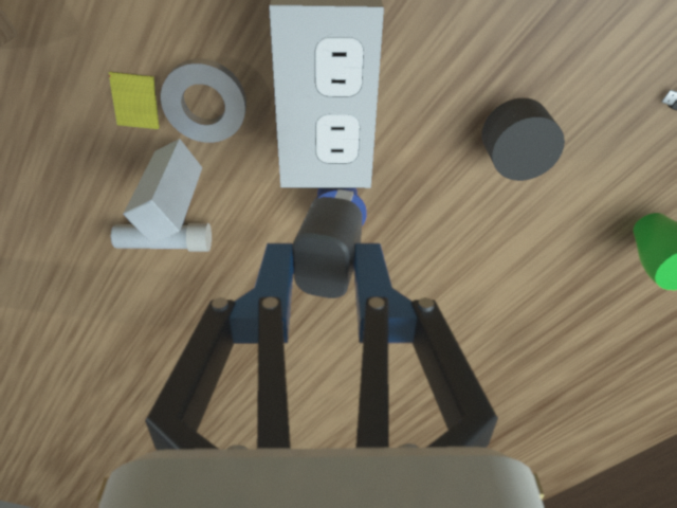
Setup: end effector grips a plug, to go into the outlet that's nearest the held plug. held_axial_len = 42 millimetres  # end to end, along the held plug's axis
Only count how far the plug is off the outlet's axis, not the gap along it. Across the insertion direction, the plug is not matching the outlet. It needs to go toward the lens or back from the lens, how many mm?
Back from the lens, 4.0 mm.
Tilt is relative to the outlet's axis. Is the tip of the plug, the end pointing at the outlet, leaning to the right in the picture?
Yes
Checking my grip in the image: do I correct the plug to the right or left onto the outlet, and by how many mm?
Left, 2.3 mm
